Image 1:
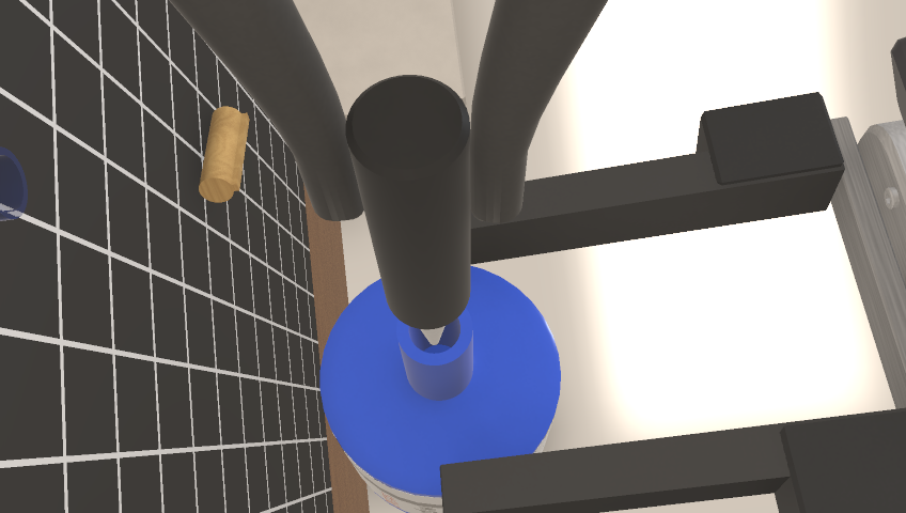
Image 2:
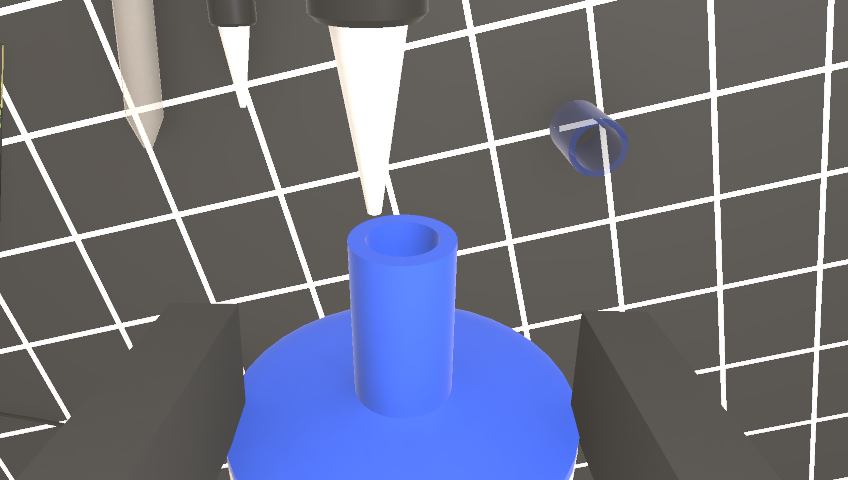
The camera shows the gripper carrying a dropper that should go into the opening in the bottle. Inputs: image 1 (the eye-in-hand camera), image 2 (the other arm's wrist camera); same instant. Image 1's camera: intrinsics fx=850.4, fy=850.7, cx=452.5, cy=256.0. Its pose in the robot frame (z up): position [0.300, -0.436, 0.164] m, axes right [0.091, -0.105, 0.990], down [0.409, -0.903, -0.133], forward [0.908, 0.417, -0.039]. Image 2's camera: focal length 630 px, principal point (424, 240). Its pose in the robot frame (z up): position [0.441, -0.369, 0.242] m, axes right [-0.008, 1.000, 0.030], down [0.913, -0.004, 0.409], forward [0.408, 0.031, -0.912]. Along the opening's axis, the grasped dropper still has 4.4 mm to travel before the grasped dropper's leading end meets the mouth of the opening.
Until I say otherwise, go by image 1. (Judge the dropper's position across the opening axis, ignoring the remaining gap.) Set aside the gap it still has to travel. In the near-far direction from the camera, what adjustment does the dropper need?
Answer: Move it farther from the camera.

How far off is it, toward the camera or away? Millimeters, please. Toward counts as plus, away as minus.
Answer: +4.3 mm

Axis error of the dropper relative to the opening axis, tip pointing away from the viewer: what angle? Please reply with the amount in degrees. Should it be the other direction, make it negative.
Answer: 0
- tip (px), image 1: (434, 340)
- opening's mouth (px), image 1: (434, 328)
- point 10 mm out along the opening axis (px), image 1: (432, 312)
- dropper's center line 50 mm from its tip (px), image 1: (422, 243)
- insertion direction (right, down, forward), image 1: [0.02, 0.42, 0.91]
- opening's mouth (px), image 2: (402, 238)
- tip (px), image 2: (374, 212)
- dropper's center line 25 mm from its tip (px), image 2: (369, 47)
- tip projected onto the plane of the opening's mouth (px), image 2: (375, 237)
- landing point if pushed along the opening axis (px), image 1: (435, 346)

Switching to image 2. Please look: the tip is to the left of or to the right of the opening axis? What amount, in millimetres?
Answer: left, 4.3 mm

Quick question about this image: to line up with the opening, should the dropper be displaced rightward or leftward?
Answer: It should be displaced rightward.
